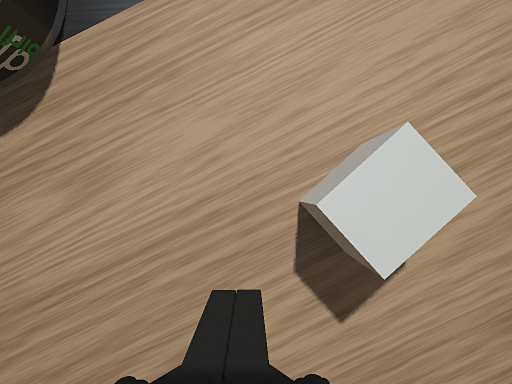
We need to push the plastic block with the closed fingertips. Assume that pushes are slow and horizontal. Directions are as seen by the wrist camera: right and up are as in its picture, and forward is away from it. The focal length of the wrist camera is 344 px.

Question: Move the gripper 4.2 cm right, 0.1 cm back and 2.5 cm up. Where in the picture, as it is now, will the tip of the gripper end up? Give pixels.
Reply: (352, 241)

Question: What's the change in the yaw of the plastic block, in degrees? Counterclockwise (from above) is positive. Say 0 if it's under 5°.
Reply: 21
